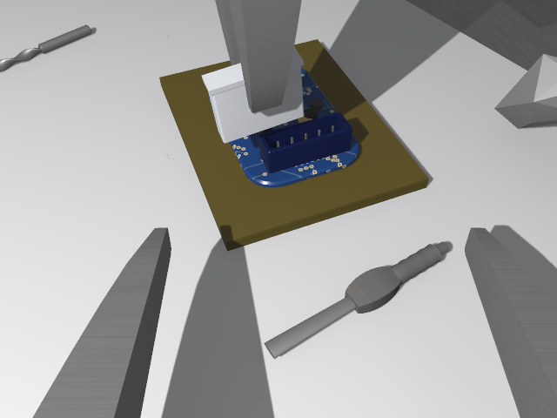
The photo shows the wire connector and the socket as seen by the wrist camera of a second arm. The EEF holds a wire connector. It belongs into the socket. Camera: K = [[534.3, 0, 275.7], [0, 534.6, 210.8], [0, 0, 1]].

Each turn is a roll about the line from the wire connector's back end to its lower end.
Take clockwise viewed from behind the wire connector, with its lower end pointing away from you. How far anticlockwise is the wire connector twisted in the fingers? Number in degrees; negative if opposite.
0
